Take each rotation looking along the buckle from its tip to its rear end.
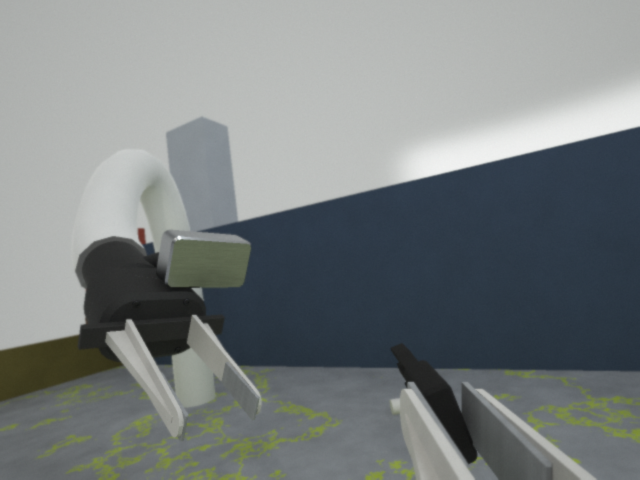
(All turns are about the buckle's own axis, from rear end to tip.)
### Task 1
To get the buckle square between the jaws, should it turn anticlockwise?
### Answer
yes
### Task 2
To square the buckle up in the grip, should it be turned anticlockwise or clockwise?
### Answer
anticlockwise
